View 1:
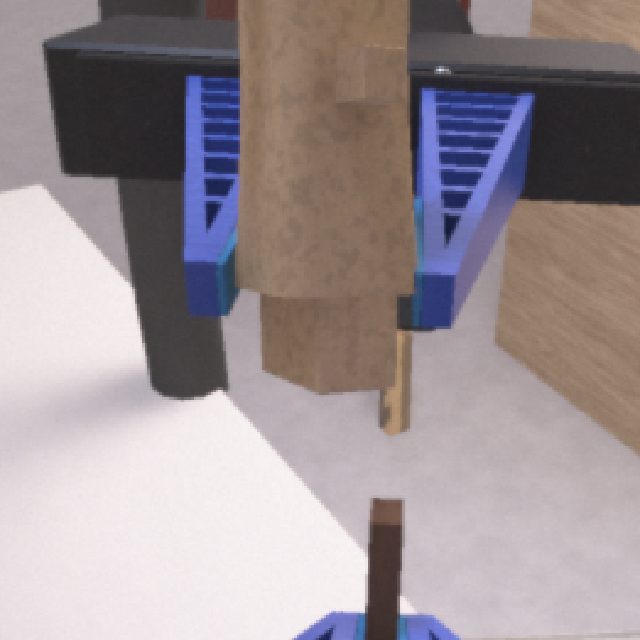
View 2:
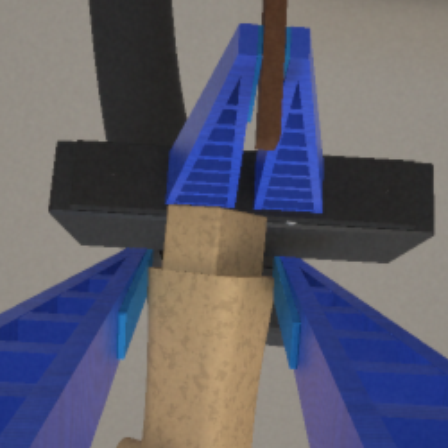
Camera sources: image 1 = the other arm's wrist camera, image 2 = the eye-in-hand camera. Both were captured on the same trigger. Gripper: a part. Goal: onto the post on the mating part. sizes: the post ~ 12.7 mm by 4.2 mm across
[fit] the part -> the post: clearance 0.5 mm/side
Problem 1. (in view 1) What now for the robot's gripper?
Swing the part's back end 2° right and 3° away from the camera, pivoting on its leading end. Turn it 29° clockwise, as seen from its back end. Shift the part 8 mm right and 9 mm towards the camera. Then slide it straight on.
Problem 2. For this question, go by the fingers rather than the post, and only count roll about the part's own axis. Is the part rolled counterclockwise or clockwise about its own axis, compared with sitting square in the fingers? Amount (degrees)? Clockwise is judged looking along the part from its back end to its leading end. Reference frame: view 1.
counterclockwise, 29°
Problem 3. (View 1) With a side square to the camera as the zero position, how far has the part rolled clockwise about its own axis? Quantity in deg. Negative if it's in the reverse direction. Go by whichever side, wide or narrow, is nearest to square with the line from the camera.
-25
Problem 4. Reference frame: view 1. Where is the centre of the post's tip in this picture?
[387, 510]
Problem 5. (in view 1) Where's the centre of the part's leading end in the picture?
[326, 379]
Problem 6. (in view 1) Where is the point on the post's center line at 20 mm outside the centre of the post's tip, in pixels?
[394, 352]
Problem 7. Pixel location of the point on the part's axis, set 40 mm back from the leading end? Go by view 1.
[322, 36]
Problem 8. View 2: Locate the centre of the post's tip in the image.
[267, 143]
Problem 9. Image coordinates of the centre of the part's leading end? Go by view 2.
[219, 210]
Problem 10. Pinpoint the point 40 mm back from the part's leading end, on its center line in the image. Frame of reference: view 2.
[199, 429]
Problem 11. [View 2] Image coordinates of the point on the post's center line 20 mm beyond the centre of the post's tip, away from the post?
[262, 242]
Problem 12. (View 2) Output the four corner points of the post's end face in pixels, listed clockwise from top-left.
[258, 136], [280, 137], [274, 150], [254, 149]
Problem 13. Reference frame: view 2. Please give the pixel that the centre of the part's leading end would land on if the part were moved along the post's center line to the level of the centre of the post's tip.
[224, 131]
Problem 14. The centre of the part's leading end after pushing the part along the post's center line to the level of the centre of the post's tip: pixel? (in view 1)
[323, 491]
